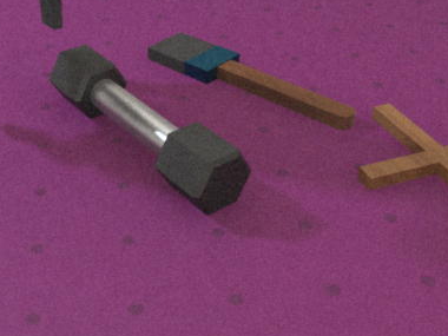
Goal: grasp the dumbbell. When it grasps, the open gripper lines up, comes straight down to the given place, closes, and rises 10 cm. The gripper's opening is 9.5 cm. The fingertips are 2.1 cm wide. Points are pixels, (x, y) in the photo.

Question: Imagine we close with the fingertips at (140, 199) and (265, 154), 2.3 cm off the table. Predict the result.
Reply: It slips out of the fingers as they lift.
